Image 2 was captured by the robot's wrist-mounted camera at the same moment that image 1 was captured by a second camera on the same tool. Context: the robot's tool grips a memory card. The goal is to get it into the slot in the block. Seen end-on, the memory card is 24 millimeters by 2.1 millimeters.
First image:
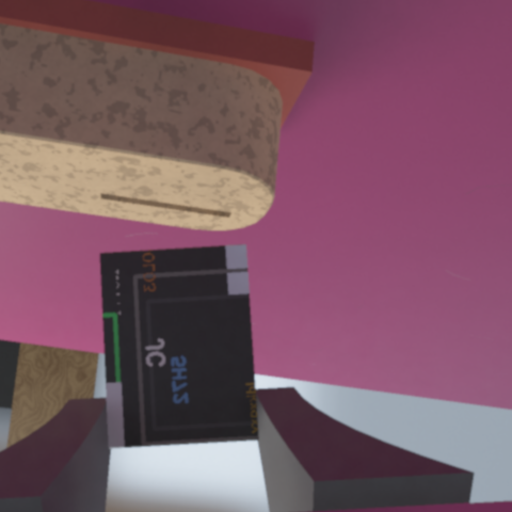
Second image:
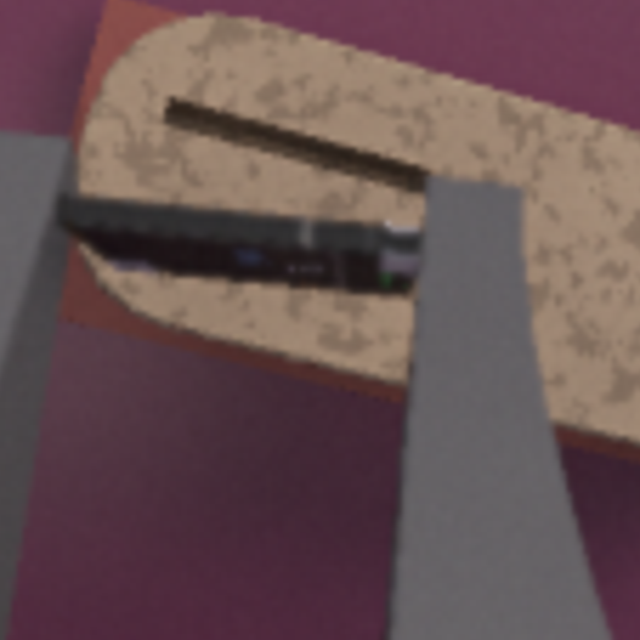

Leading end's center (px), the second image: (266, 272)
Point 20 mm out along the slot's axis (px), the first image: (155, 310)
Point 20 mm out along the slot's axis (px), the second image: (328, 124)
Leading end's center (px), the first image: (173, 249)
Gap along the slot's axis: 1.24 cm
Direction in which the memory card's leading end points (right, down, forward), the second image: [-0.11, 0.11, 0.99]
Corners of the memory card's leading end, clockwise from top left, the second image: (120, 245), (412, 274), (410, 299), (118, 271)
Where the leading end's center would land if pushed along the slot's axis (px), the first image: (180, 178)
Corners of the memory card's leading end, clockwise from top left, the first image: (99, 252), (246, 243), (245, 247), (101, 255)
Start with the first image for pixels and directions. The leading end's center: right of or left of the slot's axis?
Right
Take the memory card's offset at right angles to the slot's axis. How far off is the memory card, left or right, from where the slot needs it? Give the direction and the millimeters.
1.9 mm right
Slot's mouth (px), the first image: (166, 205)
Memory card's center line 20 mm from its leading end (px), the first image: (179, 370)
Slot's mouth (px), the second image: (299, 147)
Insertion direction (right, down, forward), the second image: [-0.25, 0.04, 0.97]
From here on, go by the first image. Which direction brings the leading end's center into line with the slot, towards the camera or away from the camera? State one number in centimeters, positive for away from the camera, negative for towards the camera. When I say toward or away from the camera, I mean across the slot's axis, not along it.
1.22
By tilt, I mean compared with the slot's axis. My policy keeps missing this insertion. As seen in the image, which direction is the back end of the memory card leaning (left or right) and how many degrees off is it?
Right, 9 degrees
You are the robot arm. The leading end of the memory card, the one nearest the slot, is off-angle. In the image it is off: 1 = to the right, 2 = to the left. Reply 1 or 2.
2
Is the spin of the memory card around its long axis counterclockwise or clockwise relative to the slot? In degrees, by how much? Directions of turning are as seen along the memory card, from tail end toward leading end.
8 deg counterclockwise
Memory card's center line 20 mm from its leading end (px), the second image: (251, 245)
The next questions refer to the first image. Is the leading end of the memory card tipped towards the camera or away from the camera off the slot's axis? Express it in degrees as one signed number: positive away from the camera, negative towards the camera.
-2
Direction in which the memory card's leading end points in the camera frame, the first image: [-0.06, -1.00, 0.08]
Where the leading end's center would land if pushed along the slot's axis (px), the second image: (253, 276)
